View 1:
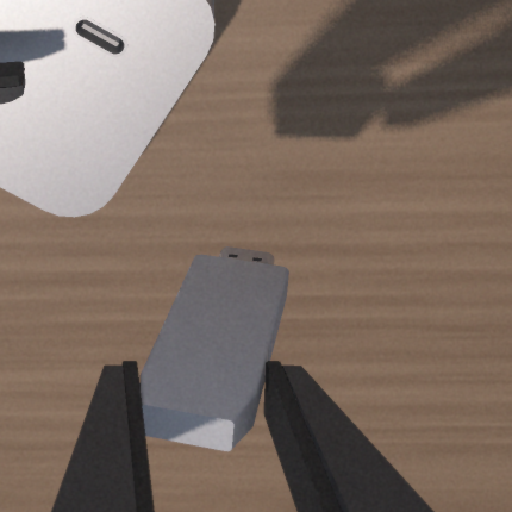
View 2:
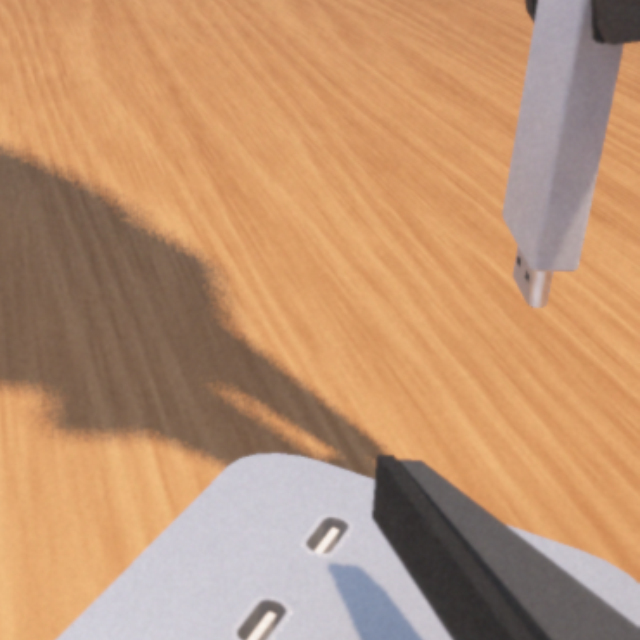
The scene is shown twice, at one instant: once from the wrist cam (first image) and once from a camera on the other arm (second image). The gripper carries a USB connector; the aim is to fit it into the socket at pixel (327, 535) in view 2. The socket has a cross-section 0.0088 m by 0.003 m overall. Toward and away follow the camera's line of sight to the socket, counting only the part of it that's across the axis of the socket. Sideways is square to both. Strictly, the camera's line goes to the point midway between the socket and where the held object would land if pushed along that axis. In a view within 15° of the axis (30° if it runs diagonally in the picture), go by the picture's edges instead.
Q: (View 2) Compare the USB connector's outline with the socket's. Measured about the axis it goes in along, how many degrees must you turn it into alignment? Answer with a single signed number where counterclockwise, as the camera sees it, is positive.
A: -29 degrees

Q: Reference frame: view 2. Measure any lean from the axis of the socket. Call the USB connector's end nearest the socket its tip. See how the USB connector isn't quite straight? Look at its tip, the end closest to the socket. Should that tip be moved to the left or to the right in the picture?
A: Left

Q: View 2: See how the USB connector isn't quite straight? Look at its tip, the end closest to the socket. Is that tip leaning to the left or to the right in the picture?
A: Right

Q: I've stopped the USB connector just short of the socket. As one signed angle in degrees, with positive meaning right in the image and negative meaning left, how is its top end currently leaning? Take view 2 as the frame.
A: -2°

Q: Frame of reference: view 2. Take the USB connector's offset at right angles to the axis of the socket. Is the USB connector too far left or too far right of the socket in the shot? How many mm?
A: Right, 16.8 mm

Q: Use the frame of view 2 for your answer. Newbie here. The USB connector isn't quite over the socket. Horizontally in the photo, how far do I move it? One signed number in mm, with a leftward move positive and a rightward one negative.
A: +16.8 mm

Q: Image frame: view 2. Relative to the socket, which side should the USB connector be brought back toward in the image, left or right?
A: Left

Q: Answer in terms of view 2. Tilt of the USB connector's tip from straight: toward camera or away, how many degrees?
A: Away, 12°

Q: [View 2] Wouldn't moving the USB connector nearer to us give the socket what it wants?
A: Yes
